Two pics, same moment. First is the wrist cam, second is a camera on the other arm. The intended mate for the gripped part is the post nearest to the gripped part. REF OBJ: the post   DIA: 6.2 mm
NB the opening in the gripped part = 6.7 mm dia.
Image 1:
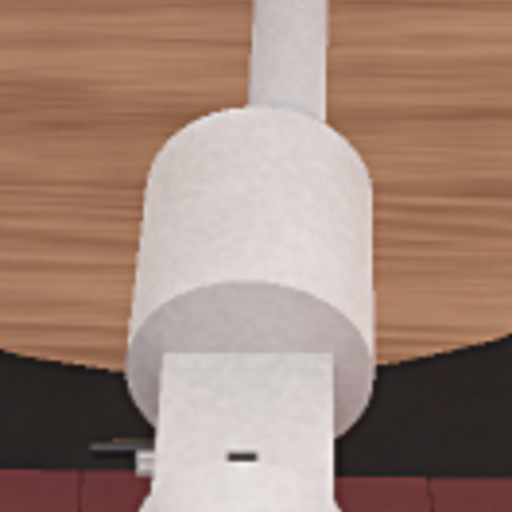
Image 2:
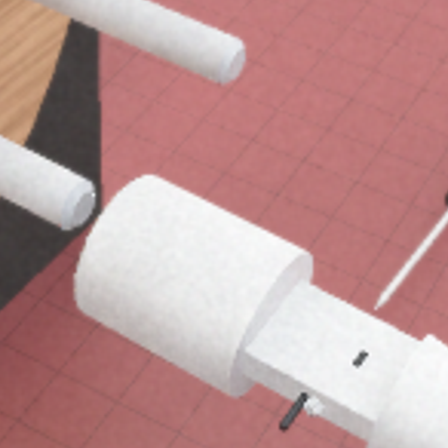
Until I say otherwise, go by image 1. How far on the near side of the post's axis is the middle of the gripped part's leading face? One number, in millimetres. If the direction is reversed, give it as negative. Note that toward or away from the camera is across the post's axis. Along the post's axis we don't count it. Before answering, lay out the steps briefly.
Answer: Image 1: leading end at x=259, y=195, post at x=285, y=141
Image 2: leading end at x=119, y=244, post at x=83, y=208
Let g be the gap along the axis, d the offset away from image 1's camera, and s the offset to the right in image 1
s ≈ -1.8 mm
In image 1 it looks 4.3 mm out along the axis: 0.6 g + 0.8 d + 0.01 s = 4.3
In image 2 it looks 5.4 mm out along the axis: 0.9 g + 0.34 d + 0.29 s = 5.4
Solving: g = 6.3 mm, d = 0.6 mm
Answer: -0.6
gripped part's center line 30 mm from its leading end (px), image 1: x=243, y=479
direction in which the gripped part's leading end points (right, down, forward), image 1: [0.04, -0.65, 0.76]
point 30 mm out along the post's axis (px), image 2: x=312, y=326
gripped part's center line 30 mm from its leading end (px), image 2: x=356, y=370
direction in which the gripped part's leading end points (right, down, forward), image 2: [-0.83, -0.45, 0.33]
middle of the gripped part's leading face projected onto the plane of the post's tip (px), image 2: x=74, y=221
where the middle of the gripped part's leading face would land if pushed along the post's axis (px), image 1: x=262, y=146
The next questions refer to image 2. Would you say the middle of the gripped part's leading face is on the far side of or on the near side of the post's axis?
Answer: near side
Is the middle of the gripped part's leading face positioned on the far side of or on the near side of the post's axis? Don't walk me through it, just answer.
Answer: near side
